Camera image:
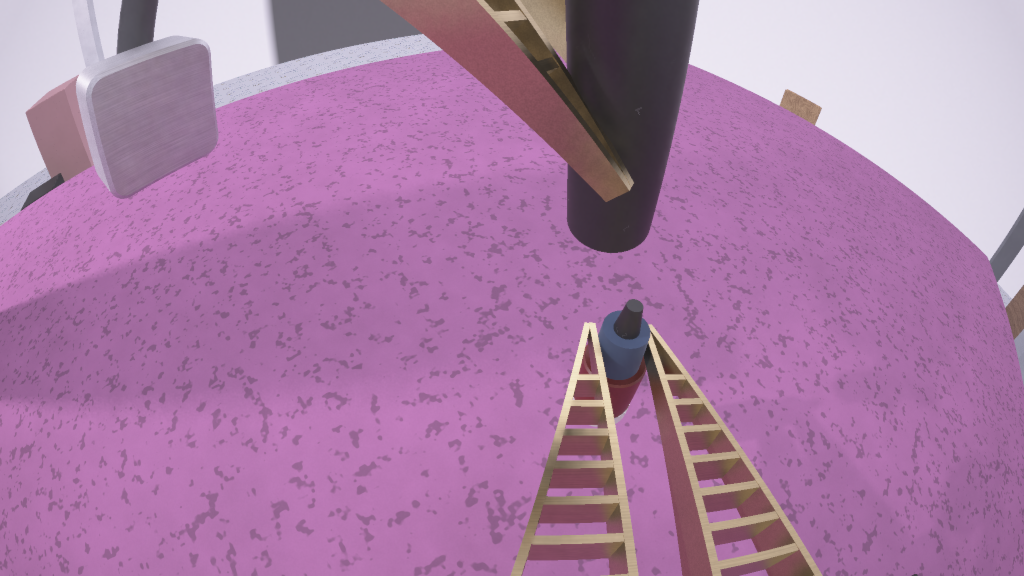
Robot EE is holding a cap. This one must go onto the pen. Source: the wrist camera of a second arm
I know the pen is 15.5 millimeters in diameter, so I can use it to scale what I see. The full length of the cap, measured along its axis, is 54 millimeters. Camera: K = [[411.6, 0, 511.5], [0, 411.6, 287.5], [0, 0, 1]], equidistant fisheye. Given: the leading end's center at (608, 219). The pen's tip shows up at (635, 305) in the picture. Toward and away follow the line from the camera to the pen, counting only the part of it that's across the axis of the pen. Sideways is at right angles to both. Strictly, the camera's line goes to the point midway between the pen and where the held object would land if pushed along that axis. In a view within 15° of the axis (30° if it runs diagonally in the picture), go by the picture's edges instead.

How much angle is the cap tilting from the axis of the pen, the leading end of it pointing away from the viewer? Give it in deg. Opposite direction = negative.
+16
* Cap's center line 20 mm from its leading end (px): (617, 150)
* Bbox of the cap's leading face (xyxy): [566, 189, 650, 253]
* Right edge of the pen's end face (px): (643, 308)
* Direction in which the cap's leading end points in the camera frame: [0.10, 0.51, 0.86]
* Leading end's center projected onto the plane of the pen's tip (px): (591, 297)
